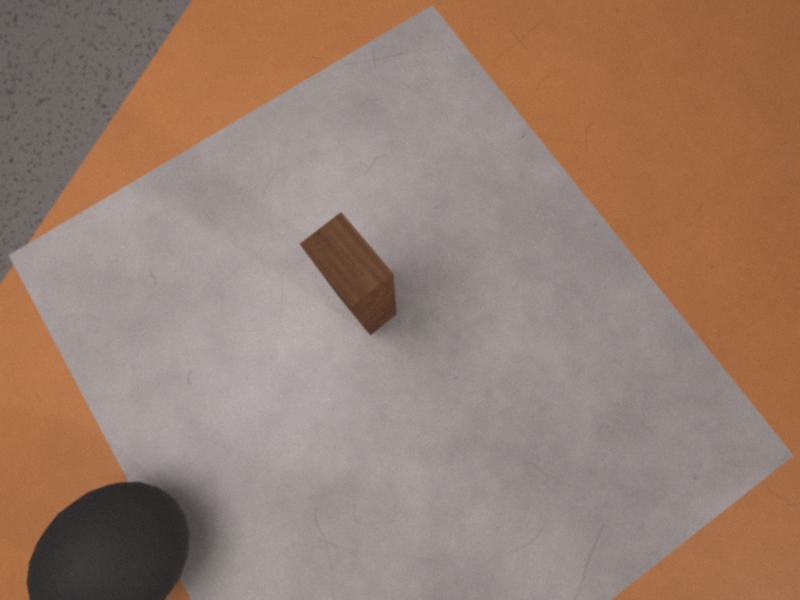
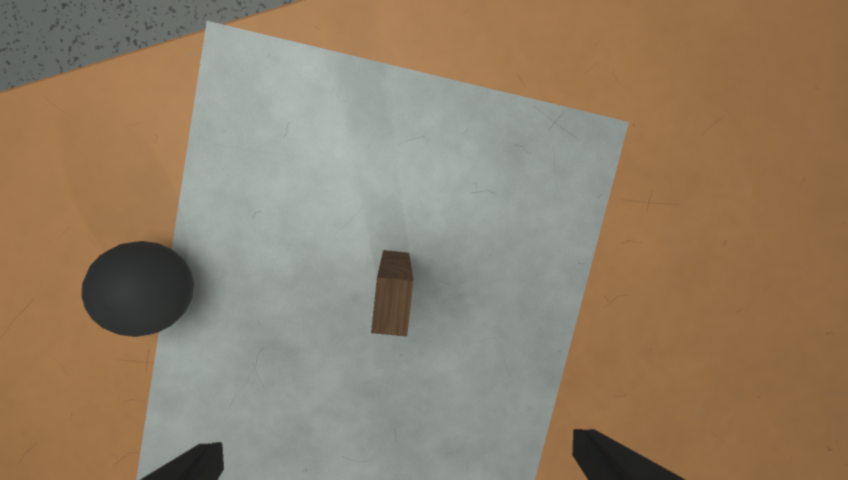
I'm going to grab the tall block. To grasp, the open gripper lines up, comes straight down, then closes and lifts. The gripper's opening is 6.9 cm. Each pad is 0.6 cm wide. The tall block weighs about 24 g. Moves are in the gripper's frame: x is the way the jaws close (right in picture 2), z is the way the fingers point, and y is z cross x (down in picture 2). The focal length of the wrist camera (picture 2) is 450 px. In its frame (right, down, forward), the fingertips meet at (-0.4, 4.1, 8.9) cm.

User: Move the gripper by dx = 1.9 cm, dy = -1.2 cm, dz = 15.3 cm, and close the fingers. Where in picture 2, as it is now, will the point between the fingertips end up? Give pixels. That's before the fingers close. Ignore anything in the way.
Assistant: (434, 258)

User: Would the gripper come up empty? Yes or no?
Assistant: Yes

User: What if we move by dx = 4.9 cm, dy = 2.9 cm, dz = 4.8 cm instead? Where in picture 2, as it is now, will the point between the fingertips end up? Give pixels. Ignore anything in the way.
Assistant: (556, 437)
